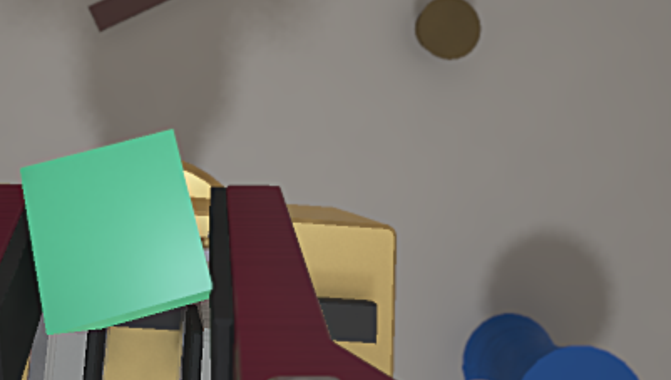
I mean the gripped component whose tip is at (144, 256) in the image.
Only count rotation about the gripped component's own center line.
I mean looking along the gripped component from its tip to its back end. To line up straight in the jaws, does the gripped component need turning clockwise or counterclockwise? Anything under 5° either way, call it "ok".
Counterclockwise
